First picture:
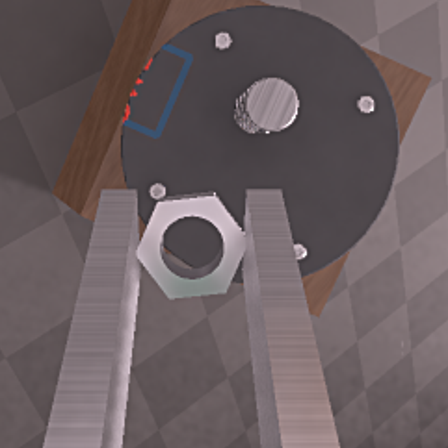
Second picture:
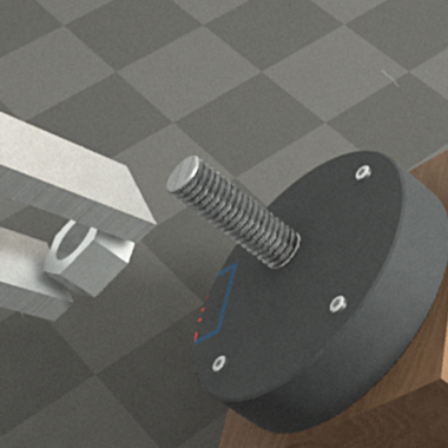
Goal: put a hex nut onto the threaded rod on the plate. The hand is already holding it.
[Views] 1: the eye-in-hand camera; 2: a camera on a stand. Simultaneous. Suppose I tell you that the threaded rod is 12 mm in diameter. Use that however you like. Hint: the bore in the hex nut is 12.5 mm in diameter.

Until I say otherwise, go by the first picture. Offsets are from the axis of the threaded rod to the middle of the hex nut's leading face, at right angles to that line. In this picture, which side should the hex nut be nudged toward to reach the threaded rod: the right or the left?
It should be nudged toward the right.
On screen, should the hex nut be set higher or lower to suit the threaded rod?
higher
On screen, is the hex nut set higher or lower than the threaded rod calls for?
lower
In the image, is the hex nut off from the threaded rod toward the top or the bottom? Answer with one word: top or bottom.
bottom
